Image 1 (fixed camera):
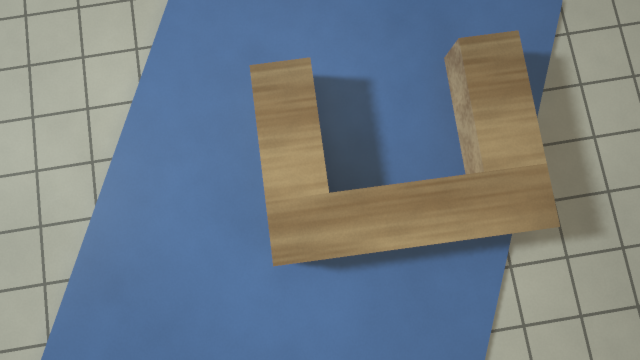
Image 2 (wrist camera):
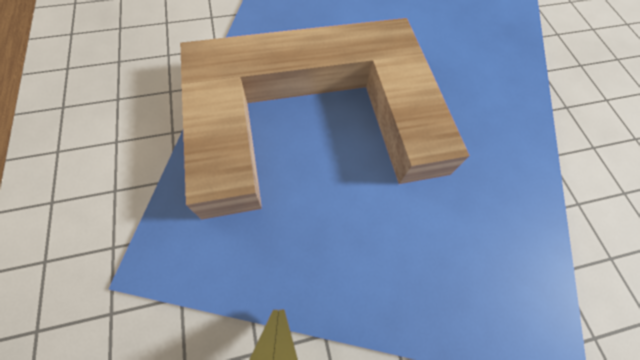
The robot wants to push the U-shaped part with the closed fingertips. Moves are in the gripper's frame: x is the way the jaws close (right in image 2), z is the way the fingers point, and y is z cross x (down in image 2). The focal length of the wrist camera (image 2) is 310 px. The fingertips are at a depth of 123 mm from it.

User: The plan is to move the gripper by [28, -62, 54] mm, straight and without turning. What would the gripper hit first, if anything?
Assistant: Nothing
